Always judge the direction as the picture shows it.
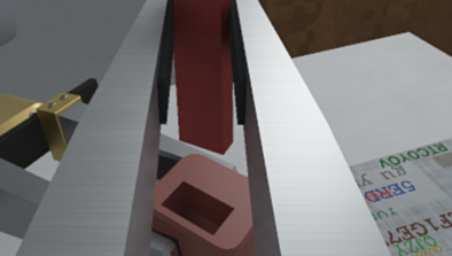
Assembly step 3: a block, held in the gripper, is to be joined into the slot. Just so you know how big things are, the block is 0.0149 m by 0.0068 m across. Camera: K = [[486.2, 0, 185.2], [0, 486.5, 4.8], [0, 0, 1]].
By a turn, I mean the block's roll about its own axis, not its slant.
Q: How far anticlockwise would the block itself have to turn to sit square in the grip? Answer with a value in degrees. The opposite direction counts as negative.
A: +28.4
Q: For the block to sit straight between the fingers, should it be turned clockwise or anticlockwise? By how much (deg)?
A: Anticlockwise, 28.4°
